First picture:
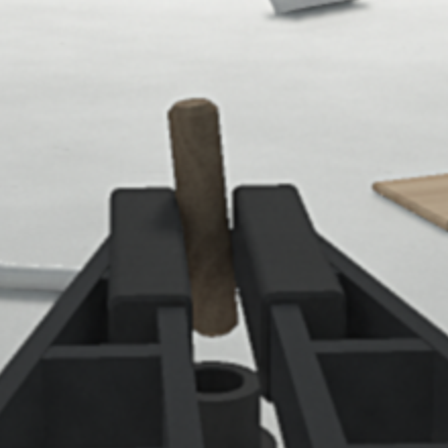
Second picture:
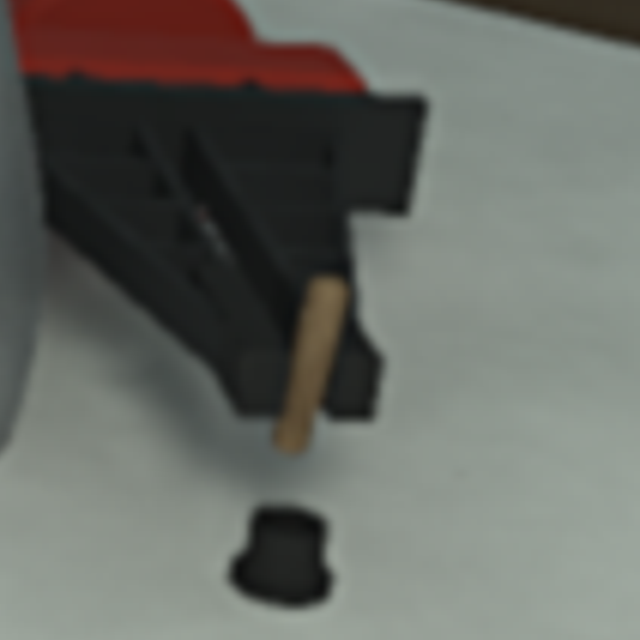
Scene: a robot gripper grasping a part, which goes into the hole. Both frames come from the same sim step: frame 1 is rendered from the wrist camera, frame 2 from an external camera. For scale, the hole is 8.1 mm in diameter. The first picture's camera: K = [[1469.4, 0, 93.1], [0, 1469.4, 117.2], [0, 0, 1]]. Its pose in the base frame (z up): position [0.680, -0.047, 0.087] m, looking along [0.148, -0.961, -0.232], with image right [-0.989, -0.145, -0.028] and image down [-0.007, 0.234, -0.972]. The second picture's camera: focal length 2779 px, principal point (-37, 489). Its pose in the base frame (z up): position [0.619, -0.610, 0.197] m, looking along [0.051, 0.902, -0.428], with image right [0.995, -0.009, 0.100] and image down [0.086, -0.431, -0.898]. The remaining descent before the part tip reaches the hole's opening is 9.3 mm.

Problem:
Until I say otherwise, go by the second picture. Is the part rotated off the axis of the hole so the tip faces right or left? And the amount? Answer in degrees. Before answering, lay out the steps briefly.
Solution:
Tip at (288, 449)
20 mm back along its center line: (318, 332)
If it were straight, that would be at (307, 331)
The difference has a component of 10.7 px right
At about 6.53 px/mm, that's 10.7 / 6.53 = 1.6 mm
Its back end leans asin(1.6 / 20) = 5° that way, so its tip points left
Answer: left, 5°
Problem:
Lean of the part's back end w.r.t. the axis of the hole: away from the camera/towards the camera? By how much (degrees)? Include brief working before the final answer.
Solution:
If it were straight, the part would be seen about 66° from end-on
It's seen about 68° from end-on
Its back end leans 68 - 66 = 2° away from the camera, so its tip points towards the camera
Answer: away, 2°
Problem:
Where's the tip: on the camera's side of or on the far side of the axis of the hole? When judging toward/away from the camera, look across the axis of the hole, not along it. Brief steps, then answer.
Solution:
The second picture: tip at (288, 449), hole at (290, 521)
The first picture: tip at (215, 330), hole at (211, 380)
Let g be the gap along the axis, d the offset away from the second picture's camera, and s the offset to the right in the second picture
s ≈ -2.1 mm
In the second picture it looks 11.1 mm out along the axis: 0.91 g + 0.42 d = 11.1
In the first picture it looks 5.9 mm out along the axis: 0.92 g - 0.39 d + 0.1 s = 5.9
Solving: g = 9.3 mm, d = 6.3 mm
Answer: far side
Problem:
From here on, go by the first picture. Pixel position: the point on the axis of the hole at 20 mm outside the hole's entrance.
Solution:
(210, 229)
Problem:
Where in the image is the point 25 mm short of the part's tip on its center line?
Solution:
(194, 131)
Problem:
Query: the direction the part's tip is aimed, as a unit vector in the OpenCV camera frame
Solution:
[0.11, 0.97, 0.23]
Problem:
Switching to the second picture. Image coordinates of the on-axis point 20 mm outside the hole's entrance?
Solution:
(309, 404)
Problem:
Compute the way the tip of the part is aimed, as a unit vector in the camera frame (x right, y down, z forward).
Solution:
[-0.18, 0.89, 0.41]
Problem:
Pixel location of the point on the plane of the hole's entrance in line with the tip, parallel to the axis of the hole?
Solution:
(279, 502)
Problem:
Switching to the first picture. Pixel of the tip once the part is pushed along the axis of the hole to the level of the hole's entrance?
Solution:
(215, 402)
